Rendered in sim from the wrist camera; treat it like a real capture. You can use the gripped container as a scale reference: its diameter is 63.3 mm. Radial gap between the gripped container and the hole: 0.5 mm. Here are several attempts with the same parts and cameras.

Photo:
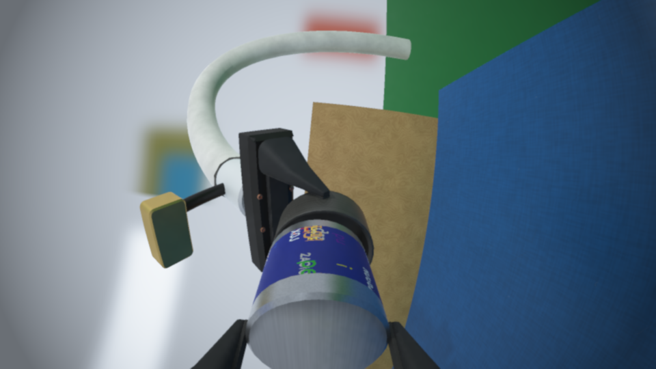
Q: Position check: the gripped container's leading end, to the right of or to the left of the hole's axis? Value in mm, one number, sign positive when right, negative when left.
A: -4
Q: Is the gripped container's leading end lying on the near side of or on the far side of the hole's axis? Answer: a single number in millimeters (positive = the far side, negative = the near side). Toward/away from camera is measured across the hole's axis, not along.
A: -3
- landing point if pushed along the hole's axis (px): (317, 252)

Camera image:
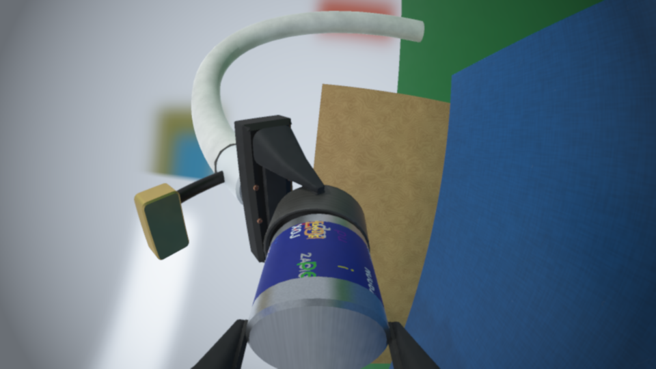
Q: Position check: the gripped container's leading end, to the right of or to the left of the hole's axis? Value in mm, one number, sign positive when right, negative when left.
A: 2
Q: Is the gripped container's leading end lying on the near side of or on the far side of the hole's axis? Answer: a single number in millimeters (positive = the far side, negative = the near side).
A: -3
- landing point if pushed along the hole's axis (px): (319, 250)

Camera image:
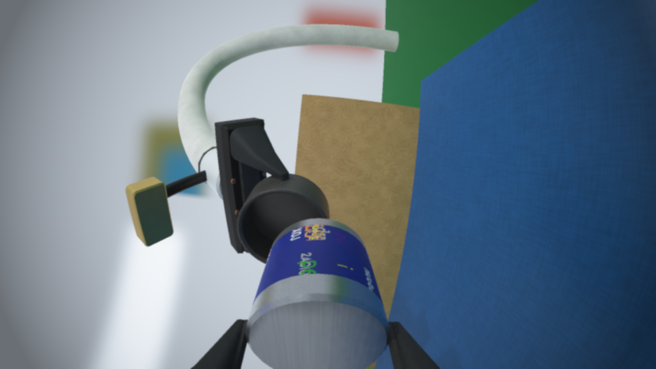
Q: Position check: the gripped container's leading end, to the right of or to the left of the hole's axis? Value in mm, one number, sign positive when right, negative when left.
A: 27
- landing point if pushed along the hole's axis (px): (319, 236)

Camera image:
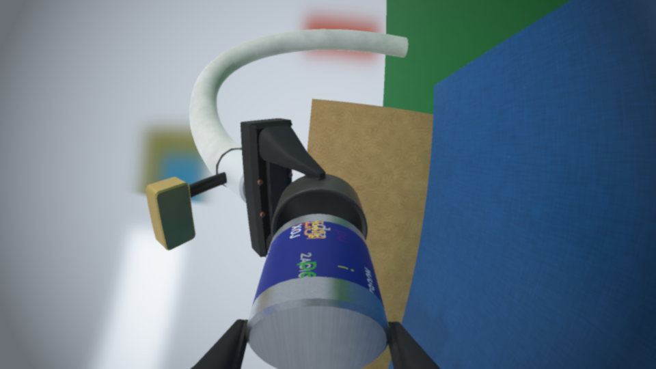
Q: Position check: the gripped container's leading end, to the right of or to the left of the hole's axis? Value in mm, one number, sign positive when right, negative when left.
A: 0
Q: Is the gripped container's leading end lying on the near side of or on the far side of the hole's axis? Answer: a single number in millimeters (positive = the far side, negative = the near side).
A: 0
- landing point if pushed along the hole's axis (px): (319, 233)

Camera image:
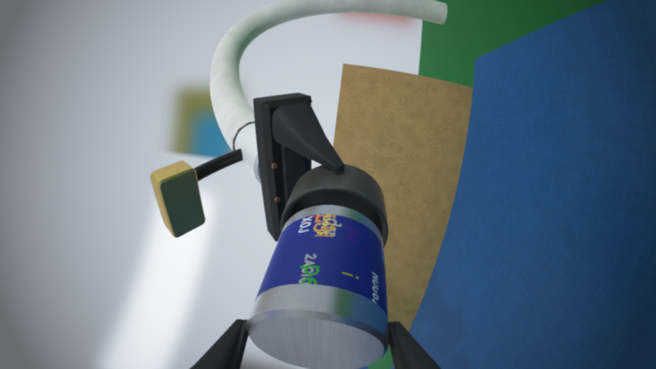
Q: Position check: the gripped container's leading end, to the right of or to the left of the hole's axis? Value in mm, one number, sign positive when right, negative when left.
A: 0
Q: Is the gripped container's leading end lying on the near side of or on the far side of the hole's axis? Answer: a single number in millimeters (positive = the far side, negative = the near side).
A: 0
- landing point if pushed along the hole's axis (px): (333, 234)

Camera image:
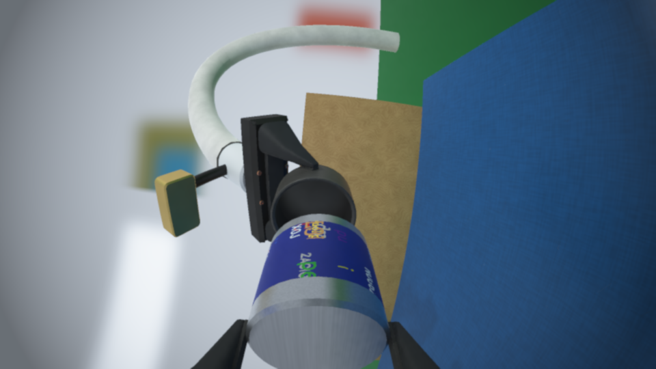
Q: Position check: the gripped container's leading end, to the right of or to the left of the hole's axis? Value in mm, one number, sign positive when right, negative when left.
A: 4
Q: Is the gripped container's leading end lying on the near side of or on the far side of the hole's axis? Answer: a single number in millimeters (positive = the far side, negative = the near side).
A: -3
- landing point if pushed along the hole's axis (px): (318, 215)
